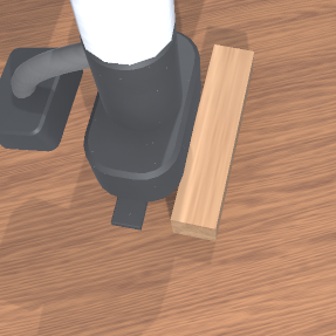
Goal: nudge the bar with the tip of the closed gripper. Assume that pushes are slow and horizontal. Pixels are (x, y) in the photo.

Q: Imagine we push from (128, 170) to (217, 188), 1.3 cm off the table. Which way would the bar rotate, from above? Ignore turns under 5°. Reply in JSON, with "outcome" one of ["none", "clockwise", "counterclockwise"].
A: {"outcome": "counterclockwise"}
